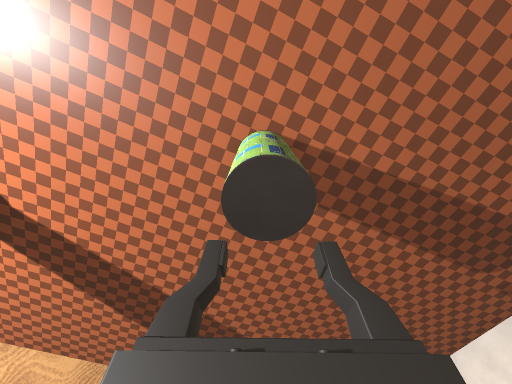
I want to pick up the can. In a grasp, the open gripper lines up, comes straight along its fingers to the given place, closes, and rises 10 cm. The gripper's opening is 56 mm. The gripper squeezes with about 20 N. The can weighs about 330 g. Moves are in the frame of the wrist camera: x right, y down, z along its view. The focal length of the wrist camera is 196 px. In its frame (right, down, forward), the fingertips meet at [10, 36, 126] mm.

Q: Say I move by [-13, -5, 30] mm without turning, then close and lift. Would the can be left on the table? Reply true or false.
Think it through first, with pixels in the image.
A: Open fingertips: [216, 230] and [287, 231]
Their height above the table: 113 mm
Way in: a finger hits the can at [289, 236].
Answer: true

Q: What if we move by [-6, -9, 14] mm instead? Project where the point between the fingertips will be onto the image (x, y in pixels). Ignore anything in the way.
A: [261, 229]

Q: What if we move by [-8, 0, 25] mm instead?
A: [258, 238]

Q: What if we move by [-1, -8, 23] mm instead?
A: [267, 228]

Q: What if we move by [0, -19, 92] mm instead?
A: [264, 207]

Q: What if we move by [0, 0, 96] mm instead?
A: [264, 223]

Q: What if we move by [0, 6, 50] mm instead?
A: [266, 239]

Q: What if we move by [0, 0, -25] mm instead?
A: [275, 262]

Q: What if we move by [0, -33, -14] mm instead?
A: [273, 196]
